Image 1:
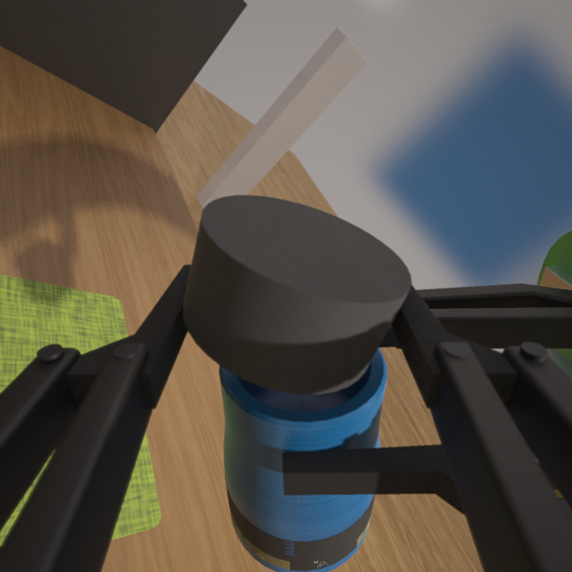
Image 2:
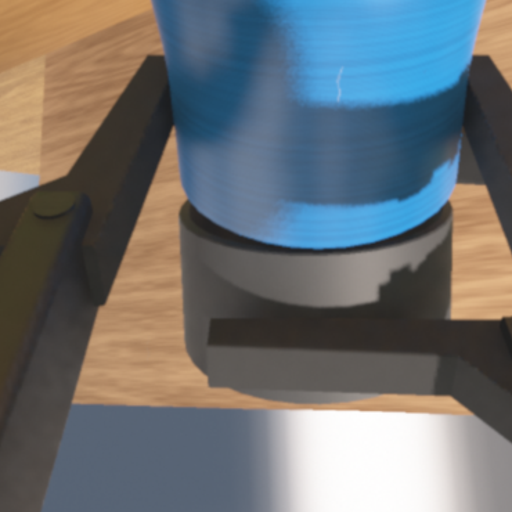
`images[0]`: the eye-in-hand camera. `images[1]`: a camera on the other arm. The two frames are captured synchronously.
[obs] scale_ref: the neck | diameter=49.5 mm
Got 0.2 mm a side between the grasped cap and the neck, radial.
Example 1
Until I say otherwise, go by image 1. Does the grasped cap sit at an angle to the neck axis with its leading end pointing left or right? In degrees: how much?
18° left
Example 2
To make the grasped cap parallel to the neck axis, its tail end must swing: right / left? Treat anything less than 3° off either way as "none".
left
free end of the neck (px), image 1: [302, 358]
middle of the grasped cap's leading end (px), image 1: [279, 321]
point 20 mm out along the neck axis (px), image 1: [303, 301]
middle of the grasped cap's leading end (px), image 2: [315, 202]
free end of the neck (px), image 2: [318, 163]
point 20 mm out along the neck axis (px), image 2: [318, 251]
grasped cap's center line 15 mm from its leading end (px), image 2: [316, 274]
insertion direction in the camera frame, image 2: [0.00, -0.90, -0.44]
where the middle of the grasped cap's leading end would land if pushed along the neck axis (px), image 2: [315, 145]
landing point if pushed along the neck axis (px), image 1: [280, 357]
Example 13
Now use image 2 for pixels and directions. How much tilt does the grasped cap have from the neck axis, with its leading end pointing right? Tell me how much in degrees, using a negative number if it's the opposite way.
-1
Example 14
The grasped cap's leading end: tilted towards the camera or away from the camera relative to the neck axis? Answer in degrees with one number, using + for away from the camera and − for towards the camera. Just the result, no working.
18
